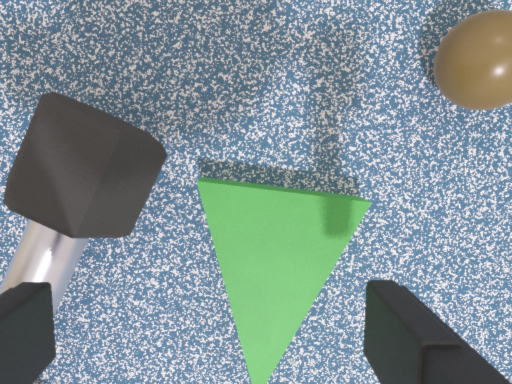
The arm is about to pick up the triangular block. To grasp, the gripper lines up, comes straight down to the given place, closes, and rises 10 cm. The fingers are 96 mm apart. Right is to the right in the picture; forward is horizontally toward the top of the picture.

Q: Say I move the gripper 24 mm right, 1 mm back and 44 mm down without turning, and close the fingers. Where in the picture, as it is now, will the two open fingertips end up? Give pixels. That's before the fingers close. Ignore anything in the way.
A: [162, 272] and [387, 271]

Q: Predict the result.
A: The fingers miss it, and close on air.
